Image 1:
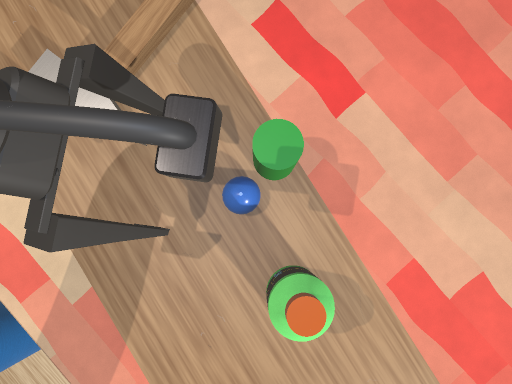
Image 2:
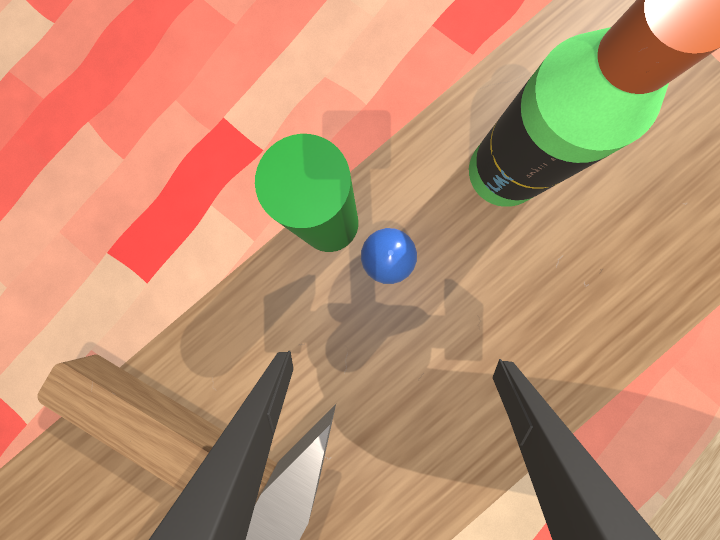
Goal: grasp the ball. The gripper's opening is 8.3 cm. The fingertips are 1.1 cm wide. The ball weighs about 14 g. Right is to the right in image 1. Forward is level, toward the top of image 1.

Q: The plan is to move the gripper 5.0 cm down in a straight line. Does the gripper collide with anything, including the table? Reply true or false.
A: false
